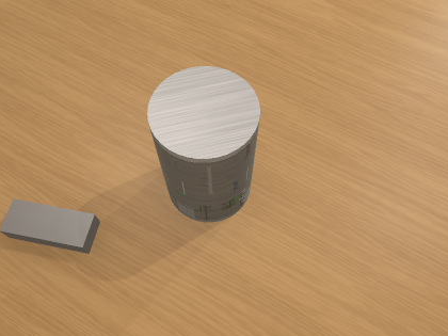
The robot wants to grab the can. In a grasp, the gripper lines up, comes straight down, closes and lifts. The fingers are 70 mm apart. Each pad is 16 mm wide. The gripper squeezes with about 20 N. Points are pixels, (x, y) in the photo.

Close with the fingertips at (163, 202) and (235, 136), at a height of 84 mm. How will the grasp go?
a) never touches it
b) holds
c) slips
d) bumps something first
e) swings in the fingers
d
